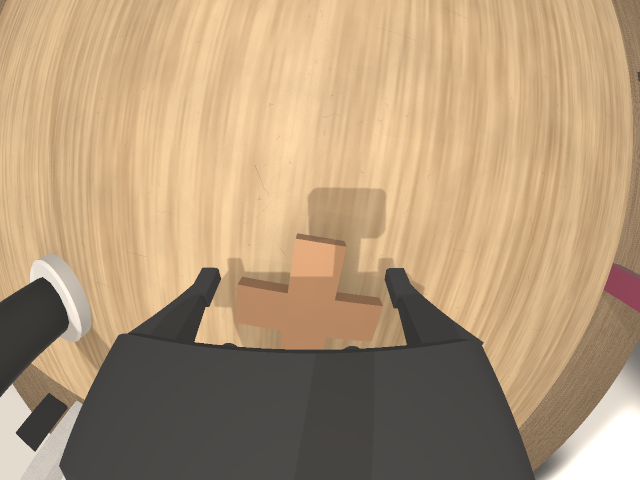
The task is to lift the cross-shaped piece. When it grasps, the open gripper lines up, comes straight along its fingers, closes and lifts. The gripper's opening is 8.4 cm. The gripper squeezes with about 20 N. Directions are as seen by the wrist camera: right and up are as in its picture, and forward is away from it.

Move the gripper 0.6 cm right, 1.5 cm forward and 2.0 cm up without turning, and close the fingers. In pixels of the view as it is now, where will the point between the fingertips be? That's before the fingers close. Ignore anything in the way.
[314, 235]

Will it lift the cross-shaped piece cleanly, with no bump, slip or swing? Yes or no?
No
